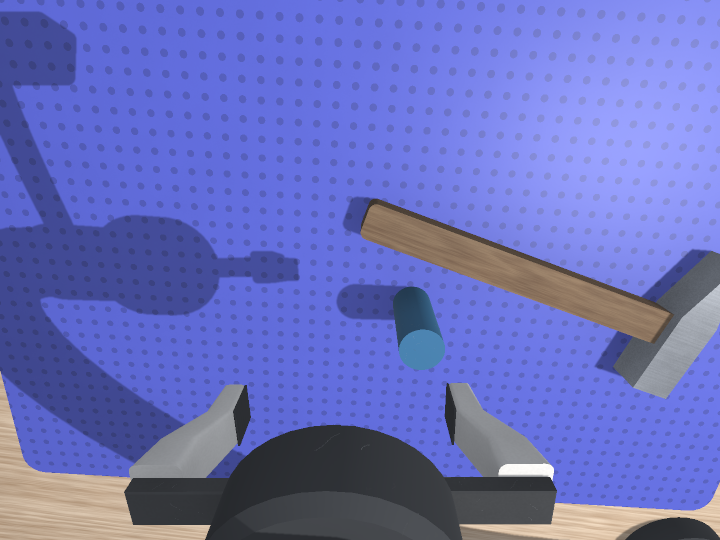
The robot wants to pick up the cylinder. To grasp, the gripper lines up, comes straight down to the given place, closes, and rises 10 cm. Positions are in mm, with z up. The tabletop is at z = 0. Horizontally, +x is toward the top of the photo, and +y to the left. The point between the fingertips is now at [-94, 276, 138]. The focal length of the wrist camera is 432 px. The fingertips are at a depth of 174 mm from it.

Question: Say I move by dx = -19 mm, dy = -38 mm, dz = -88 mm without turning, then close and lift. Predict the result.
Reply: It's held firmly, and lifts cleanly.

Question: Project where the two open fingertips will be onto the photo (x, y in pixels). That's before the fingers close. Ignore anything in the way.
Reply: [351, 337] and [482, 335]

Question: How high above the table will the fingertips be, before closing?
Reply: 50 mm
